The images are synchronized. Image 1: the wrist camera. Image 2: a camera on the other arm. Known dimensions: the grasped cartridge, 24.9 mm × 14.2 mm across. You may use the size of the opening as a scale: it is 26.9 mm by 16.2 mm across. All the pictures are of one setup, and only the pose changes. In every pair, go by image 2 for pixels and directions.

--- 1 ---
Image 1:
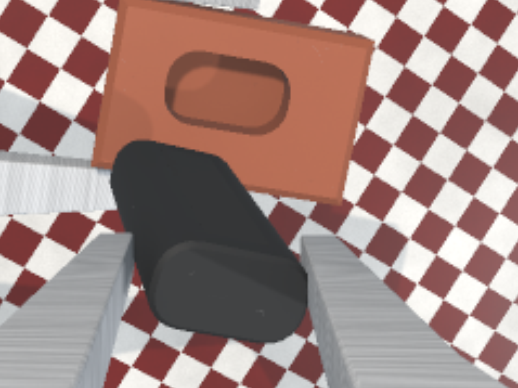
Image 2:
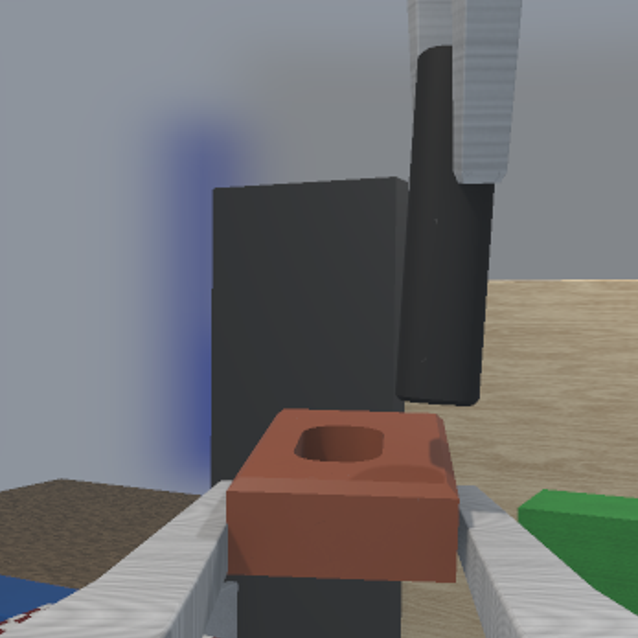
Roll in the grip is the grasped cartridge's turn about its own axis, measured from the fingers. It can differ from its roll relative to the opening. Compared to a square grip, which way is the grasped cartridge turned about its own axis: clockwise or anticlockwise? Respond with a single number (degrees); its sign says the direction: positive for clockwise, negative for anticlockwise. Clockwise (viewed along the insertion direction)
+16
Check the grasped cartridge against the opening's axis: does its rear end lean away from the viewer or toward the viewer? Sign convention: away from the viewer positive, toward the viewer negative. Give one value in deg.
+7

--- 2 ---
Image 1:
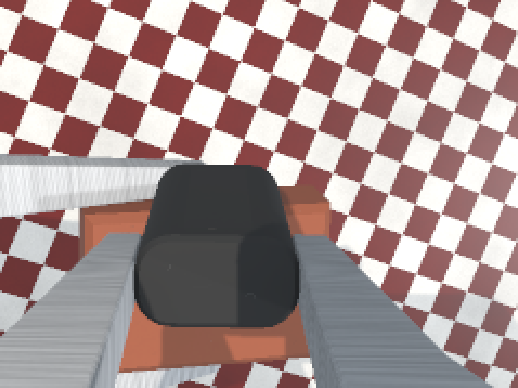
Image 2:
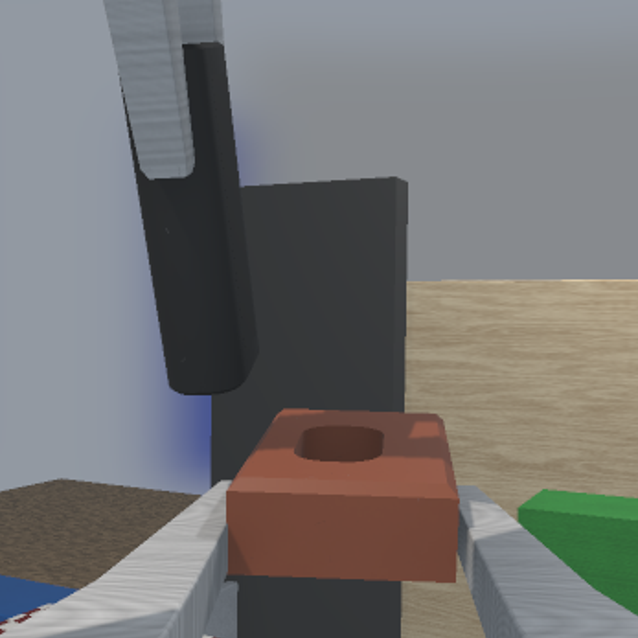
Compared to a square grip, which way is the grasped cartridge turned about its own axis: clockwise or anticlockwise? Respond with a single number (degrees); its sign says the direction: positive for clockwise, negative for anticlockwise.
+1
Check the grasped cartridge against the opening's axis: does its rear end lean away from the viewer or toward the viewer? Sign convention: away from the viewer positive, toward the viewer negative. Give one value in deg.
-11

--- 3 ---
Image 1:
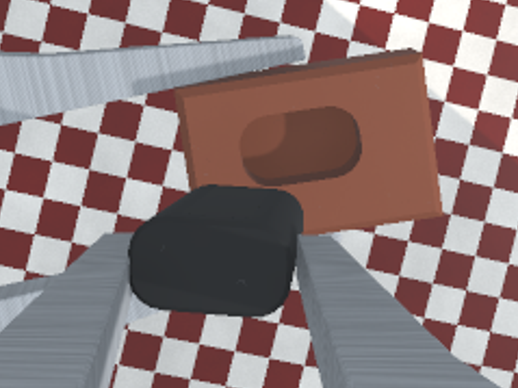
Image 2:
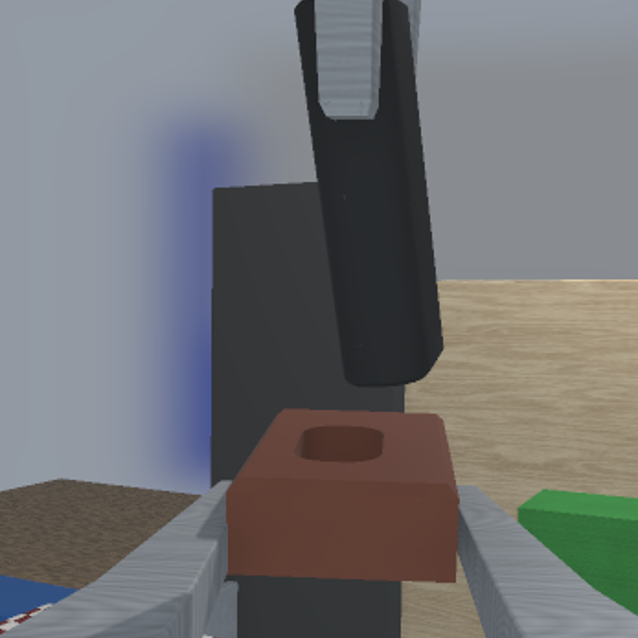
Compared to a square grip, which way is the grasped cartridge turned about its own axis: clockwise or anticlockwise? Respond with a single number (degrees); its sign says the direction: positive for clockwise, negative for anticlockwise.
+3
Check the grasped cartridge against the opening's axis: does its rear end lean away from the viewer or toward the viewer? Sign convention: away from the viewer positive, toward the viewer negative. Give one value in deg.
-5

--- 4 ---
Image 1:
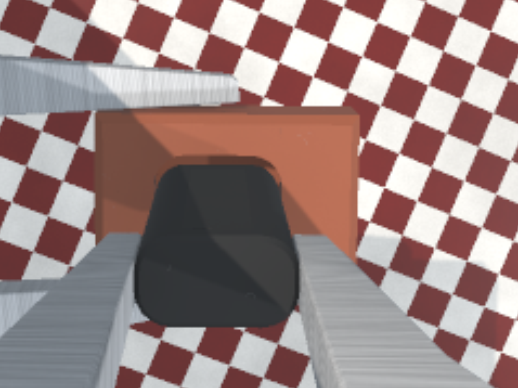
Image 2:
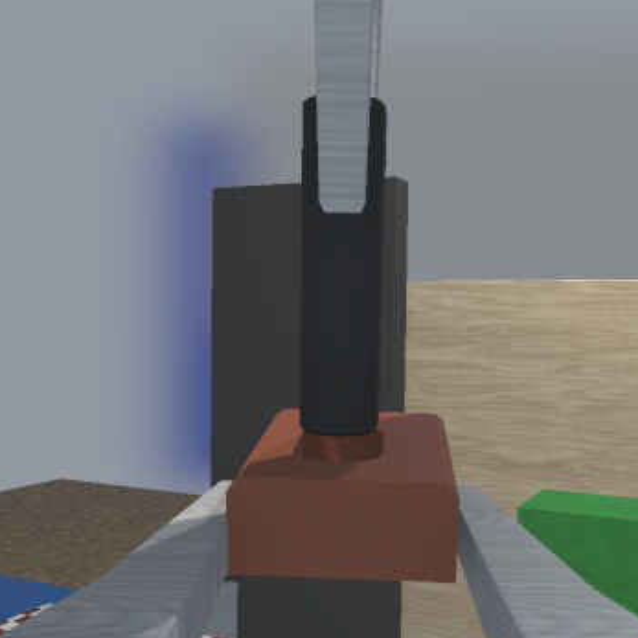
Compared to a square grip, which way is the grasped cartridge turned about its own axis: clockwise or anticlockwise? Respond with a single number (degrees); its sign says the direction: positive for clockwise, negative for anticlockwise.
0
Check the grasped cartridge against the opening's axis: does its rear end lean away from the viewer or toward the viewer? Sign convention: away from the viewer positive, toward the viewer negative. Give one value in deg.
0

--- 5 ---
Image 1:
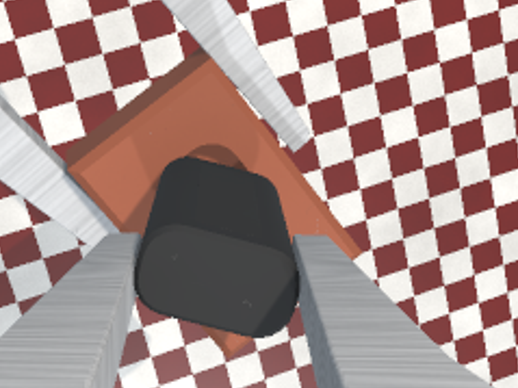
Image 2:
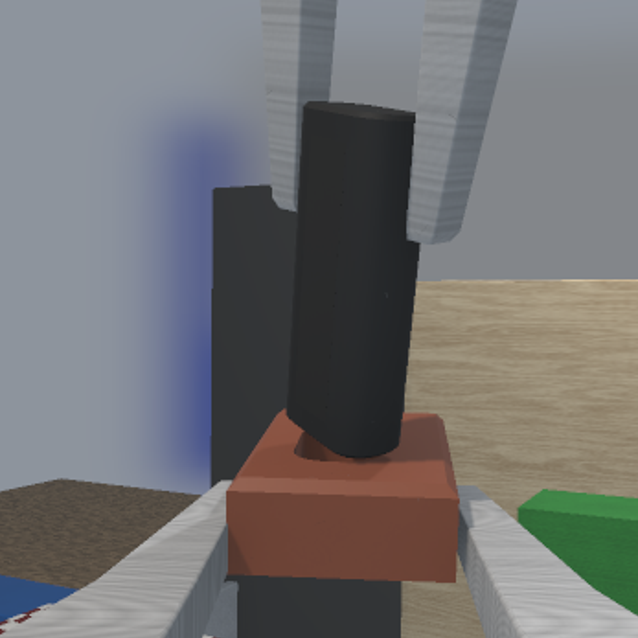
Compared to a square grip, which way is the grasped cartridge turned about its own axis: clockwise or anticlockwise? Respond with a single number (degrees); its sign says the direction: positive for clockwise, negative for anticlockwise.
+15
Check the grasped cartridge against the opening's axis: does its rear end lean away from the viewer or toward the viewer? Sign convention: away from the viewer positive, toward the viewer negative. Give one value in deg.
-11

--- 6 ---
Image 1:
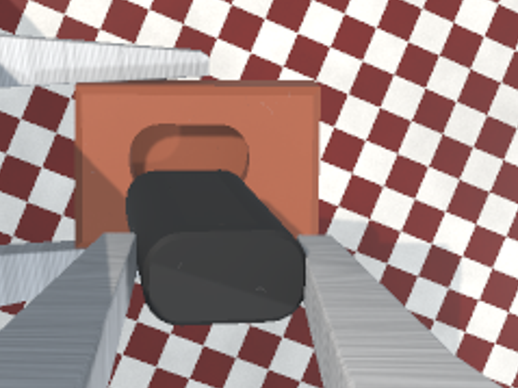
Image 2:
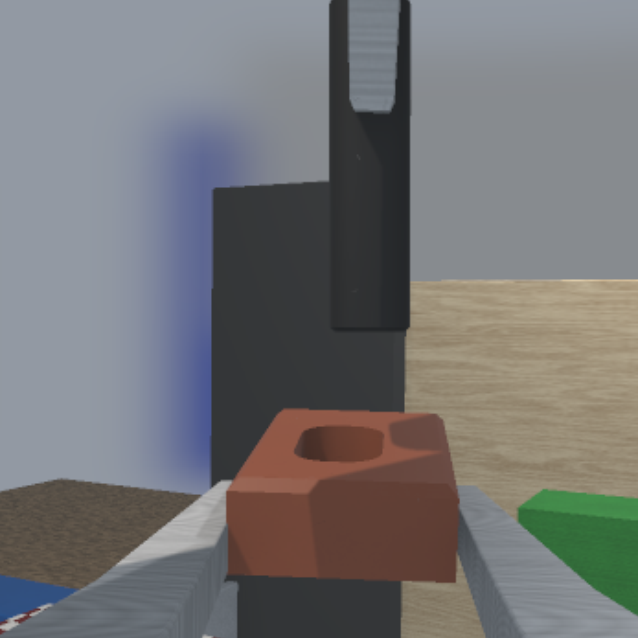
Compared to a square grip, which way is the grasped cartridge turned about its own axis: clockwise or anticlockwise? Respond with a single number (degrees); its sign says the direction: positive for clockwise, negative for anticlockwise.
0
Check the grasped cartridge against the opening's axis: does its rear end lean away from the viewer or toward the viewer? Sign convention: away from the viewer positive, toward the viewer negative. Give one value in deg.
+7
